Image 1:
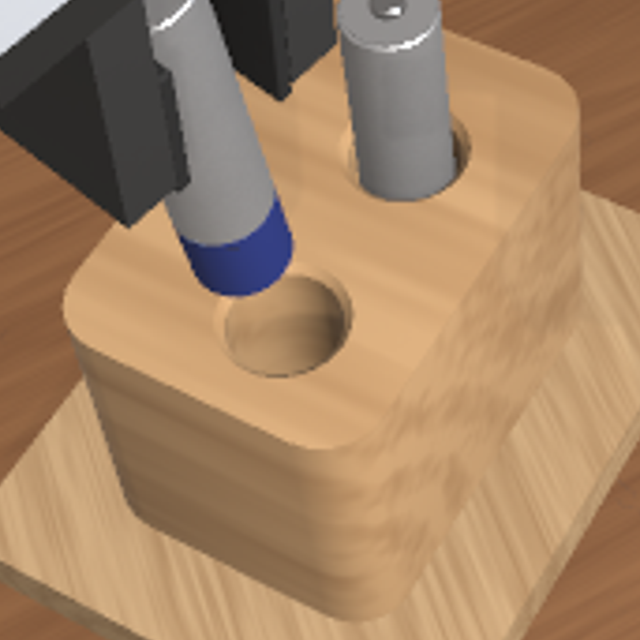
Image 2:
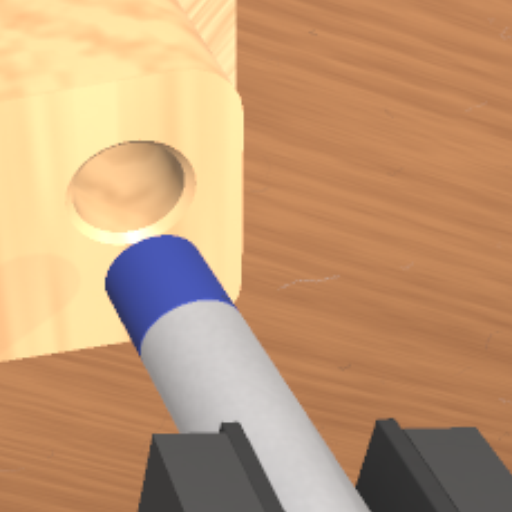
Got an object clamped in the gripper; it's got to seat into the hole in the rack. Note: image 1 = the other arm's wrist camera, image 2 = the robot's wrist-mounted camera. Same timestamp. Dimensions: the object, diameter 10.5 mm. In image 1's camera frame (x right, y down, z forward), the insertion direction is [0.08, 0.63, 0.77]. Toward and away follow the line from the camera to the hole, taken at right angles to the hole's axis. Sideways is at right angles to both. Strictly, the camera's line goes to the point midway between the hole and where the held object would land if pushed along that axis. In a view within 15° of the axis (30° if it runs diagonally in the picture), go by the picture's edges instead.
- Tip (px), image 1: [242, 253]
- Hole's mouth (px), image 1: [283, 318]
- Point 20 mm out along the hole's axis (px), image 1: [259, 199]
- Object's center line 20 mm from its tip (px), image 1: [199, 142]
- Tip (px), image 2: [151, 271]
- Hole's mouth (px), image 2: [130, 194]
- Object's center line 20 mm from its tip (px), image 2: [236, 415]
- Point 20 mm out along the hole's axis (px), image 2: [186, 320]
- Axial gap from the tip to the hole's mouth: 8.6 mm
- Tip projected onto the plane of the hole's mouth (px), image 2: [130, 220]
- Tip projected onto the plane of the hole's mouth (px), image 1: [253, 302]
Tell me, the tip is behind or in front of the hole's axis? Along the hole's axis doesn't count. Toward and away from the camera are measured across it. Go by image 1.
Behind
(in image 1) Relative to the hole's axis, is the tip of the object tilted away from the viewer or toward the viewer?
Away
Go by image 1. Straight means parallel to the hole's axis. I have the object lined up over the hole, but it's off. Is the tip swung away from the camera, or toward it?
Away from the camera.
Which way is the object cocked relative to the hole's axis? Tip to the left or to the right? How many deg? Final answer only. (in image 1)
5 deg right
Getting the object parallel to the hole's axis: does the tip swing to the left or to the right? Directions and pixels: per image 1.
Left
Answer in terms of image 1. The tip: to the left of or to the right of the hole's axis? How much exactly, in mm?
2.7 mm left
